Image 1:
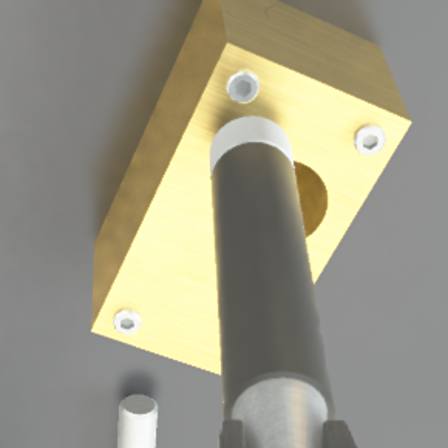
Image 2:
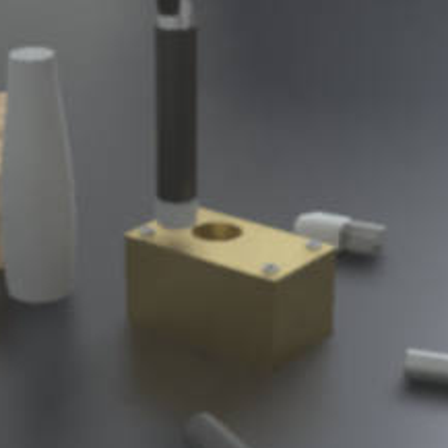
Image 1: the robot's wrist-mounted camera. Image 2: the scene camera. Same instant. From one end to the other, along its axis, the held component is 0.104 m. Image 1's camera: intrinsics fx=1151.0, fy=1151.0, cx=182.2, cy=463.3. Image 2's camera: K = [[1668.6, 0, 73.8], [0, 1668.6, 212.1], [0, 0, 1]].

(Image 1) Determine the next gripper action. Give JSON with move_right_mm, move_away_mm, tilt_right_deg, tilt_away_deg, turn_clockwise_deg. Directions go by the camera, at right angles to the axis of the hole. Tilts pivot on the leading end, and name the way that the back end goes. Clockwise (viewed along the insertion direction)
{"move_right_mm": 3.4, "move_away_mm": 13.8, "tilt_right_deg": 2, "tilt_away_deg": 0, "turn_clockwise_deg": 0}
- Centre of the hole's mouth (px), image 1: [279, 204]
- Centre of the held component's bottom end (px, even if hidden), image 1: [249, 152]
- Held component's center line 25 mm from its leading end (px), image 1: [258, 226]
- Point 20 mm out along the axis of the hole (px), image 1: [290, 263]
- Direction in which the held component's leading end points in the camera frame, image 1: [-0.01, -0.67, 0.74]
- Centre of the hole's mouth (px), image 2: [216, 231]
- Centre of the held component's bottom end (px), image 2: [176, 223]
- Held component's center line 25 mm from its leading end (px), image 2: [176, 156]
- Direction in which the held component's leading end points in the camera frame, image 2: [0.03, 0.92, 0.40]
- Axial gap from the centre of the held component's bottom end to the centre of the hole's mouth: 4 mm
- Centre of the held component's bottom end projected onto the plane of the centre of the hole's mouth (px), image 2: [176, 234]
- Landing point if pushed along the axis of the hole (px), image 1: [247, 140]
